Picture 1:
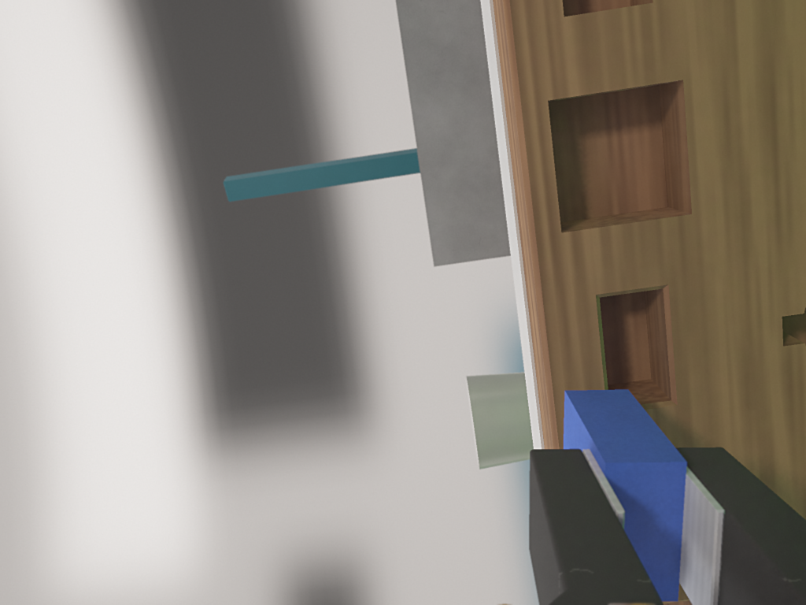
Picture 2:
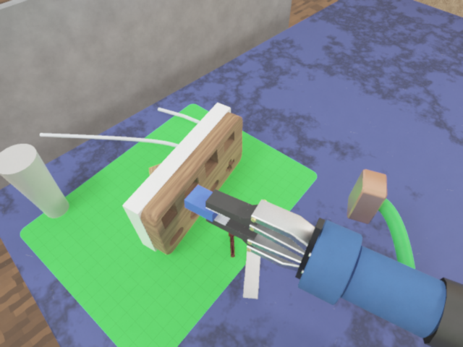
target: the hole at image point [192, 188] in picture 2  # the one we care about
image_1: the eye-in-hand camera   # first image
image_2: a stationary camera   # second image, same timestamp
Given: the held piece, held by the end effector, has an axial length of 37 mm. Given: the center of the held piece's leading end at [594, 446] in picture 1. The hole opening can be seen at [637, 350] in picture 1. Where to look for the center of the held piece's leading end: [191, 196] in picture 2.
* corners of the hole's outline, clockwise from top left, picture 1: [600, 298], [664, 289], [672, 402], [610, 410]
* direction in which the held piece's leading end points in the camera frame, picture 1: [0.02, -0.22, 0.98]
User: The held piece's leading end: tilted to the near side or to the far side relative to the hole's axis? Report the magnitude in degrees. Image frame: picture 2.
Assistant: 0°
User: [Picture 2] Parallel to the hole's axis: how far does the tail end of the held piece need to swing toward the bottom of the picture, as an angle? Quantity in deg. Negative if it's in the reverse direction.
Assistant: 0
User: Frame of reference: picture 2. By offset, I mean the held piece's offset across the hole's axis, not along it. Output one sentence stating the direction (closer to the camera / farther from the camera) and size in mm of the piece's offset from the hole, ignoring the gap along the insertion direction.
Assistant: The piece is 20.0 mm closer to the camera.
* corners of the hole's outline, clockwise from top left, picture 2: [197, 177], [198, 183], [186, 199], [184, 193]
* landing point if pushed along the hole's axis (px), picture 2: [182, 191]
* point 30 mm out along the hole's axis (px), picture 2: [212, 198]
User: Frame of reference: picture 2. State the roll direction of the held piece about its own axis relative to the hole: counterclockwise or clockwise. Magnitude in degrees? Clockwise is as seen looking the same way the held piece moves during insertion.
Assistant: clockwise, 7°
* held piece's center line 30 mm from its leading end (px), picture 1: [631, 514]
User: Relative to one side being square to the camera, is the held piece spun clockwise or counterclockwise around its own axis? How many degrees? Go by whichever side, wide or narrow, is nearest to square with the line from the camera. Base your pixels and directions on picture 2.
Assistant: clockwise, 33°
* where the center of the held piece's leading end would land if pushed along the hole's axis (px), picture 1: [582, 424]
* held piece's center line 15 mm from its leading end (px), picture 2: [202, 201]
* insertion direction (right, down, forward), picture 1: [0.02, -0.22, 0.98]
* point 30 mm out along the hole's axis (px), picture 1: [681, 395]
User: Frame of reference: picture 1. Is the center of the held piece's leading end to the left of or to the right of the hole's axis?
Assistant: left
